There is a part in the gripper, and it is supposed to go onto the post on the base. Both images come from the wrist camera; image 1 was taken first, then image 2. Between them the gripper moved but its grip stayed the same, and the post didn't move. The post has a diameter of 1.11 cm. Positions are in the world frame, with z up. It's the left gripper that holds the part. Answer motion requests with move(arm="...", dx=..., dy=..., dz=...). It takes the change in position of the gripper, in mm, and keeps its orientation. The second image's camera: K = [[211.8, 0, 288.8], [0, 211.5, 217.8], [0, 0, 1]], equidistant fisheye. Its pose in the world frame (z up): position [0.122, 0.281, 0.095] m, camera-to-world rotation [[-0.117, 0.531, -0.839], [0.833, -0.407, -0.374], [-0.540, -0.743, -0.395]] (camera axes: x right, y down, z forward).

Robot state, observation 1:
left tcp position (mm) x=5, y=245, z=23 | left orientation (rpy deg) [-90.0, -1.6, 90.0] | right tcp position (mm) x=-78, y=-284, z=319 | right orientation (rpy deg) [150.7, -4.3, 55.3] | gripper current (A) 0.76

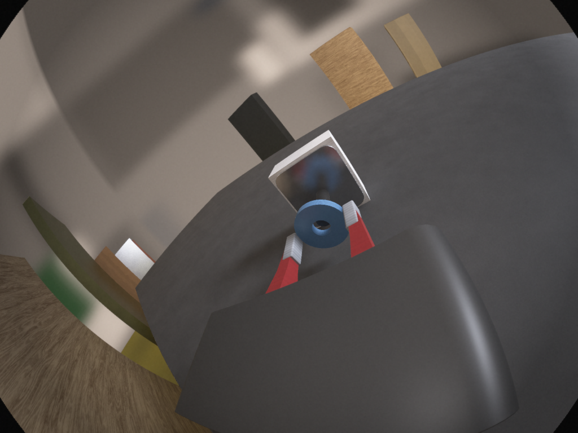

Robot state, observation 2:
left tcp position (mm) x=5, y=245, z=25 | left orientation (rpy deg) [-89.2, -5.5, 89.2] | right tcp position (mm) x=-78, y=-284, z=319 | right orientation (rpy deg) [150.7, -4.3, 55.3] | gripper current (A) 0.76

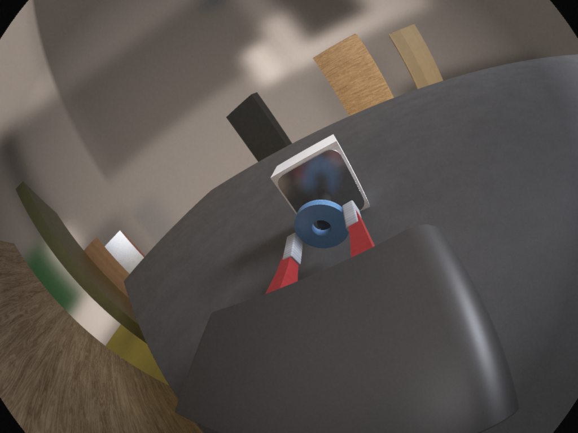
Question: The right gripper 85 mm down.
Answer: move(arm="right", dx=0, dy=0, dz=-85)
